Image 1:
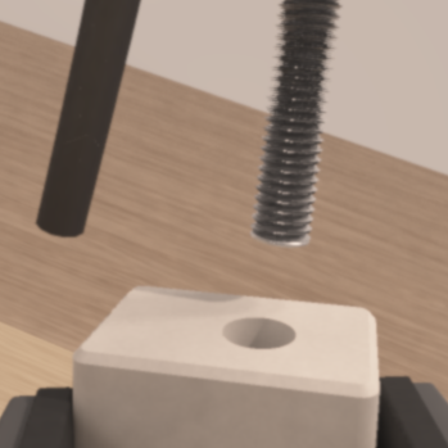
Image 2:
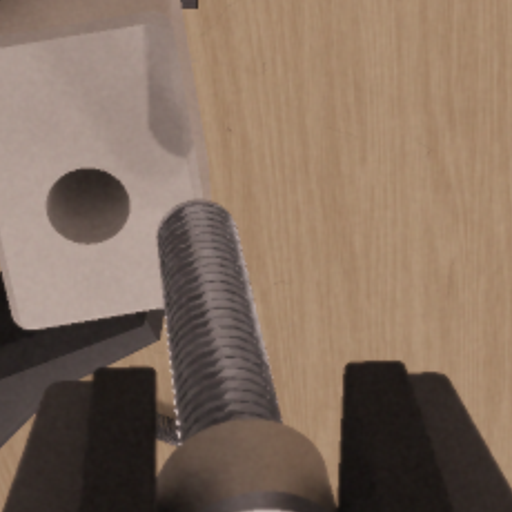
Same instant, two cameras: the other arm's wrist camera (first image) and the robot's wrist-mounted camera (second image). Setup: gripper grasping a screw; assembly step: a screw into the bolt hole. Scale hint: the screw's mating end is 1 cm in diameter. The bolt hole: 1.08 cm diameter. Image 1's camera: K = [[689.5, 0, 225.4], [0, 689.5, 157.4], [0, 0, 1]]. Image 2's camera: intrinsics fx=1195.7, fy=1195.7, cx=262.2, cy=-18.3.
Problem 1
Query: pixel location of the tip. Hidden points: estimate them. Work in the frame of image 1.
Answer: [279, 239]
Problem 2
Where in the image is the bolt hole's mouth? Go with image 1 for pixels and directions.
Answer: [258, 332]
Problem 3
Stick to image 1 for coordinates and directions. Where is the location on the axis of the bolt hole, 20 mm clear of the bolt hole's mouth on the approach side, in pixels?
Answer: [264, 198]
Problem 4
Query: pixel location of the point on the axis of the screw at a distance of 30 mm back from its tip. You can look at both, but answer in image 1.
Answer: [303, 53]
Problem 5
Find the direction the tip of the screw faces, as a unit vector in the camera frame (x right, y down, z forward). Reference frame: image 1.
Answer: [-0.12, 0.98, 0.14]
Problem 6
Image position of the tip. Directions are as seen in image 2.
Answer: [196, 232]
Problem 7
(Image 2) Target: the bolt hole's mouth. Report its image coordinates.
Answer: [88, 206]
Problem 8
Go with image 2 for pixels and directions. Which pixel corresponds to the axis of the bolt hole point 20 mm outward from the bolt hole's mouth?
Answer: [77, 287]
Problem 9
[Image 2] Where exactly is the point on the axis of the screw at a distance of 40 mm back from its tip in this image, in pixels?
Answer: [237, 470]
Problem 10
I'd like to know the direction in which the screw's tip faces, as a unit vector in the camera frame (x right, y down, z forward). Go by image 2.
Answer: [-0.14, -0.34, 0.93]
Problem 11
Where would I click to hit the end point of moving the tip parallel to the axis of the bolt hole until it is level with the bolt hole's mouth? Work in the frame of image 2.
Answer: [194, 195]
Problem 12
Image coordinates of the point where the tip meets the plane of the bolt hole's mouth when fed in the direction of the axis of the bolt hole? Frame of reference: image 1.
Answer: [276, 298]
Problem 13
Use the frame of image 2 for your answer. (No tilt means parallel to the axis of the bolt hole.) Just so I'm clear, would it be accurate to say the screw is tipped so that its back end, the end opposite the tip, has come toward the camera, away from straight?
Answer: No
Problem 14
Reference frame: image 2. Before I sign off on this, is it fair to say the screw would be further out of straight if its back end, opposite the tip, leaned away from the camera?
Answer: Yes
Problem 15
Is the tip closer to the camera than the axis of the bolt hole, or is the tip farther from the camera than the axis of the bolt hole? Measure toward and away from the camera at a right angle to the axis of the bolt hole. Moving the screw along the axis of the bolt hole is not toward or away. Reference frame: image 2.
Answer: closer
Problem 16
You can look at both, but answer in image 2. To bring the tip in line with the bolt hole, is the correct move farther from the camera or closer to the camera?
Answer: farther
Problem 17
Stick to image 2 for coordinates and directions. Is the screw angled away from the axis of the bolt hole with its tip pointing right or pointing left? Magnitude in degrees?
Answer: left, 4°
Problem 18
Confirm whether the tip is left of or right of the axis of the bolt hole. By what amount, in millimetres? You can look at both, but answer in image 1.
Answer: right, 2.5 mm
